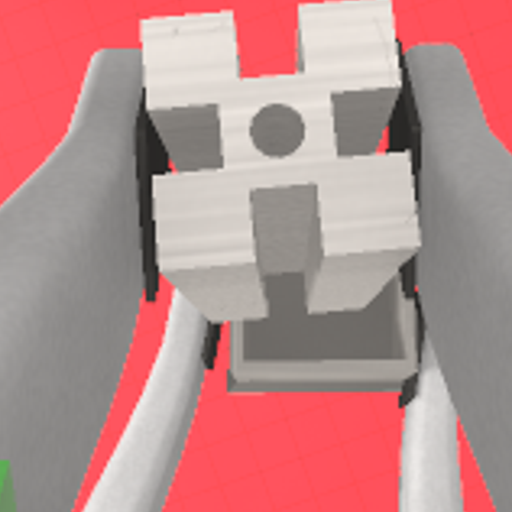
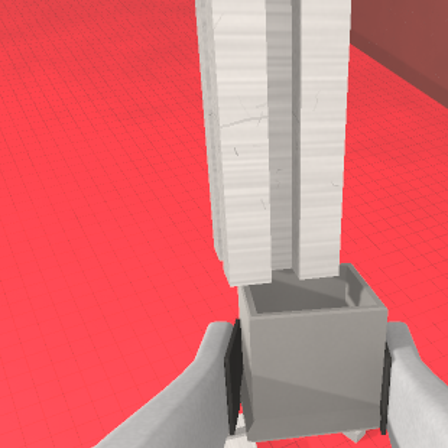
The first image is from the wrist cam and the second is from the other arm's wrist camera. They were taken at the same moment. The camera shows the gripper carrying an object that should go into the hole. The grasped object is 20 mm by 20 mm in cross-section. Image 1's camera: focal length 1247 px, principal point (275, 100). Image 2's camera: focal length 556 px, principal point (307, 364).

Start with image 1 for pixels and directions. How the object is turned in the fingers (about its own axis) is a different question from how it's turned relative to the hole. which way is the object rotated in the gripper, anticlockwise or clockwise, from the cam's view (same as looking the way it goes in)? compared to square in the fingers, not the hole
anticlockwise

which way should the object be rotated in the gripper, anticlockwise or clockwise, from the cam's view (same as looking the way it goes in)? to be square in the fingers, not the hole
clockwise

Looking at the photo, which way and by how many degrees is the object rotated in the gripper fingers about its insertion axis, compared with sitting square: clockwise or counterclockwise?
counterclockwise, 4.7°

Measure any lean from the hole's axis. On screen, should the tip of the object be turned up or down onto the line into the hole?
down

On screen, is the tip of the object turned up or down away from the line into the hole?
up

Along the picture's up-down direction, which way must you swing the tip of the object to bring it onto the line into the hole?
Downward

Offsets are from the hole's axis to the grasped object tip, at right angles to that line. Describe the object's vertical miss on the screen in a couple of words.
Too far up

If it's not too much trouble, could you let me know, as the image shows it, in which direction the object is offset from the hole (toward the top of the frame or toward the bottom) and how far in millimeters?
Toward the top of the frame, 4.7 mm

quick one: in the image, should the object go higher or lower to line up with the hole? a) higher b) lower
b

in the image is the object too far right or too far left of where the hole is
too far left

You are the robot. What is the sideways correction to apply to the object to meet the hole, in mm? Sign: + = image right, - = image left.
+5.7 mm

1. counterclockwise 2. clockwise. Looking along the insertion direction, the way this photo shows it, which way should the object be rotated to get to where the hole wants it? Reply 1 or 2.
2
